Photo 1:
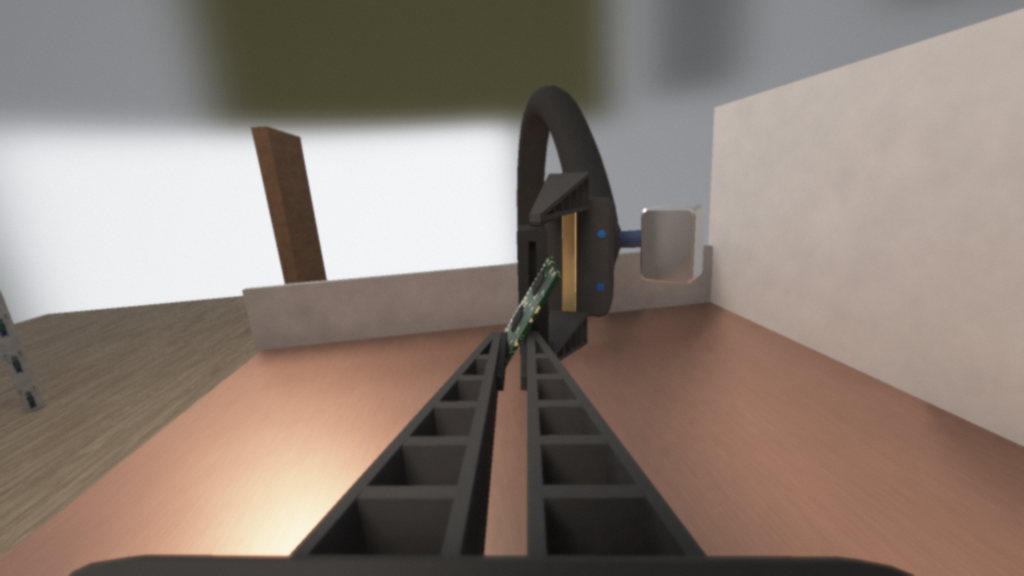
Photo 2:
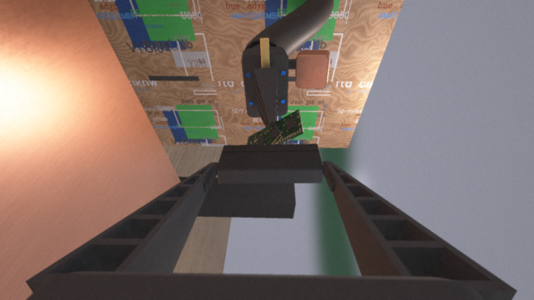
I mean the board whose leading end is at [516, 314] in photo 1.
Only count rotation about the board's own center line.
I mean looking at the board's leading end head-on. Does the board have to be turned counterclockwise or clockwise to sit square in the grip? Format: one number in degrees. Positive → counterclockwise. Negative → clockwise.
-31

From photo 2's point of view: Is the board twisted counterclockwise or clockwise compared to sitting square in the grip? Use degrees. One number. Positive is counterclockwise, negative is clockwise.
31

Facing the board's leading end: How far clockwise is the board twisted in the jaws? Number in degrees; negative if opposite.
-31

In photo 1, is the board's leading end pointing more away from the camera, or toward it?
Away

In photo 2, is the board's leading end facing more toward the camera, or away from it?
Toward
